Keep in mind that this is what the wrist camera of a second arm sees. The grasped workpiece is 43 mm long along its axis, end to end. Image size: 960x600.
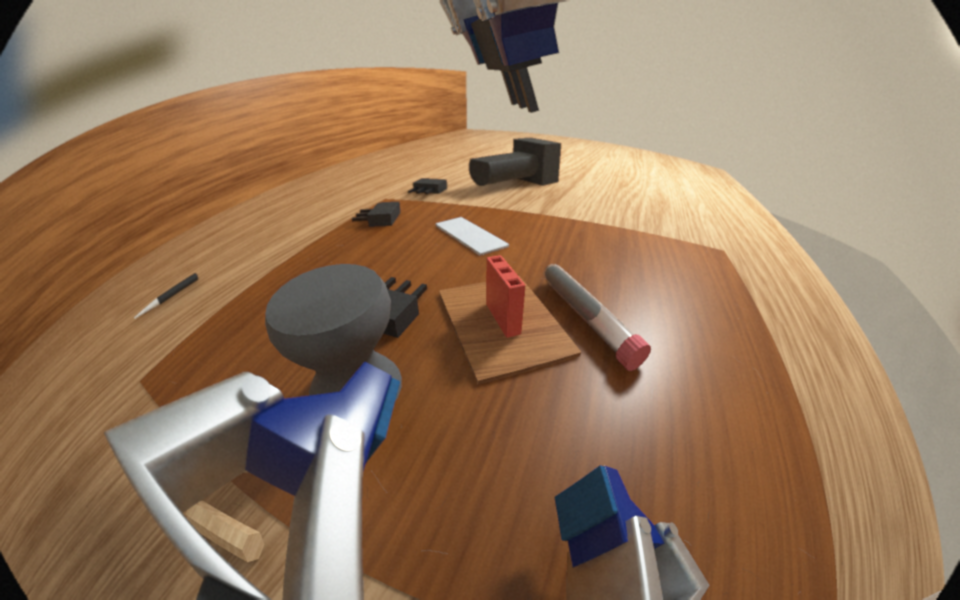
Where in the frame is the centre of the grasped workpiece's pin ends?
(524, 107)

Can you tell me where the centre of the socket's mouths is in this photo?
(504, 270)

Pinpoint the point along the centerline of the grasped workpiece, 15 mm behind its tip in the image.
(514, 75)

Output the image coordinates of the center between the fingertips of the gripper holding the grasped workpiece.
(512, 58)

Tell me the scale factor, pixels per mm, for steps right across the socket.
2.0

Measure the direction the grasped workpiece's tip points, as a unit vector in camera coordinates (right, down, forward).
[0.30, 0.68, 0.67]

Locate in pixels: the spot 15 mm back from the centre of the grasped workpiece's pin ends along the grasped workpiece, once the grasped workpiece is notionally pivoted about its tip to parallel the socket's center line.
(524, 74)

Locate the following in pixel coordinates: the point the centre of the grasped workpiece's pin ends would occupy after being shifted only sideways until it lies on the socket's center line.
(509, 107)

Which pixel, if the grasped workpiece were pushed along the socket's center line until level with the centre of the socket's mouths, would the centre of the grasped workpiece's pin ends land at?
(517, 267)

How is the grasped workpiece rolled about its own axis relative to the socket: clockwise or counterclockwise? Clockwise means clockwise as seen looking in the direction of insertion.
clockwise

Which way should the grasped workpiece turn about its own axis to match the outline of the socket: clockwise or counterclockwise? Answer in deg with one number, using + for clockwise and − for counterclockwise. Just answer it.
-7.3

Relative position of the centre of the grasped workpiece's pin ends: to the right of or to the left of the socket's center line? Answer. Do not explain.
right

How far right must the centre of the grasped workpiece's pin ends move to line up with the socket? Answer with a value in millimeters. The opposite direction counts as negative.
-6.4

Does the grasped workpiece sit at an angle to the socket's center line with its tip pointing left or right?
right

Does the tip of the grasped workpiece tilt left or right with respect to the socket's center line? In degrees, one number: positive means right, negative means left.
16.6

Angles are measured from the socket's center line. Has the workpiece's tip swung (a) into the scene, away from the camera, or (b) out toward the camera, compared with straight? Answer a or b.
a

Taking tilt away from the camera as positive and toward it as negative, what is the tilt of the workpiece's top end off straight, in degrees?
-10.9°

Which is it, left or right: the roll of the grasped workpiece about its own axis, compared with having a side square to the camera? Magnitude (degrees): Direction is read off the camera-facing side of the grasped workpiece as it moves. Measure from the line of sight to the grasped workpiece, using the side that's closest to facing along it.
right, 15.9°

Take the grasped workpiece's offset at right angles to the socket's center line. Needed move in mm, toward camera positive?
3.8 mm
